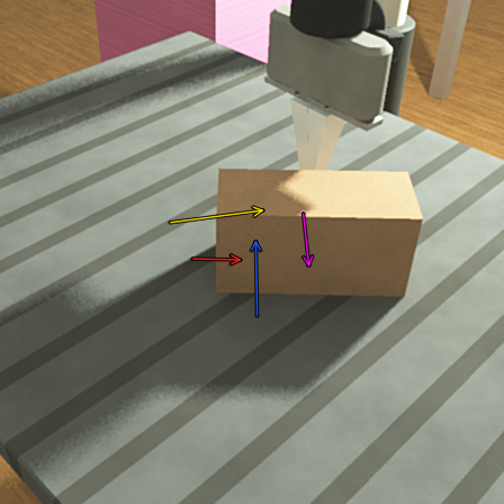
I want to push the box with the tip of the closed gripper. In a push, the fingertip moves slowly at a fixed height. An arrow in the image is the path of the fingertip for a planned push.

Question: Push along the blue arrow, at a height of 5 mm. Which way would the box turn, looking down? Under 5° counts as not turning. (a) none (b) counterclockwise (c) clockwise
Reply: c
